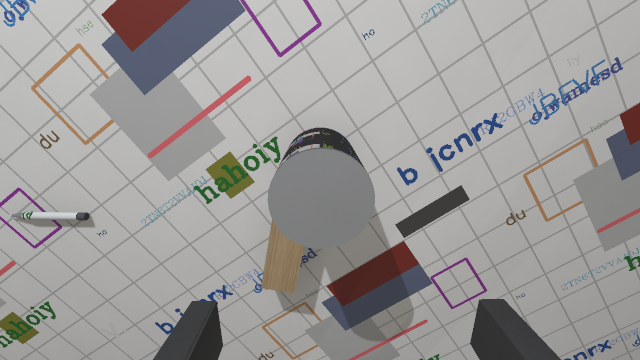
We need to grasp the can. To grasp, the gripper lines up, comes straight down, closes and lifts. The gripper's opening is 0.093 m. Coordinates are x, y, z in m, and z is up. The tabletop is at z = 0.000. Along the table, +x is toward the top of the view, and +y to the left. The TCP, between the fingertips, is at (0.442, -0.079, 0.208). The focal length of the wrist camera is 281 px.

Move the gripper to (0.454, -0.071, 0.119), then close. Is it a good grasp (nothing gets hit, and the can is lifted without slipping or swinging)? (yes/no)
no

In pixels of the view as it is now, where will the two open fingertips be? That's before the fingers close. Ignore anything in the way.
(251, 200) and (393, 199)

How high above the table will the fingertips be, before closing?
0.119 m
